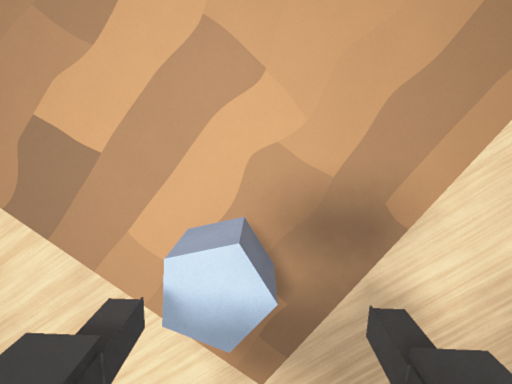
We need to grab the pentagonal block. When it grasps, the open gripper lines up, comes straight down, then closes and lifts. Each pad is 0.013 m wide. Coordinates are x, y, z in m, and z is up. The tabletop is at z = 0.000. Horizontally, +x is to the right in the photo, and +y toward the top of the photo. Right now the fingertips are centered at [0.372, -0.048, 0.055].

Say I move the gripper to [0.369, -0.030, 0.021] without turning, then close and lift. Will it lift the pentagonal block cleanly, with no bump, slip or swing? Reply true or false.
true

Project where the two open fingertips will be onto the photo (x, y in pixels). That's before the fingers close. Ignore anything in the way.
[165, 233] and [338, 239]

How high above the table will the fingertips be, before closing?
0.021 m
